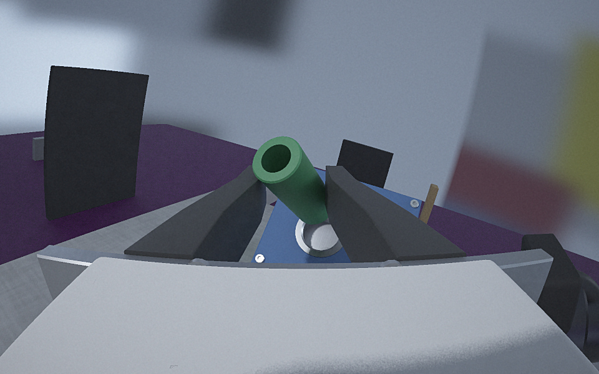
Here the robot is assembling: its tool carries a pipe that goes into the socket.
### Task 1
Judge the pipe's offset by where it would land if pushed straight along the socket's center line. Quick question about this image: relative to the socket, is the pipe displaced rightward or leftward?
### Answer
It's displaced leftward.

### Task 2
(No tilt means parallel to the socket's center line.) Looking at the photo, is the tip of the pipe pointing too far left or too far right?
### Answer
It's pointing too far right.
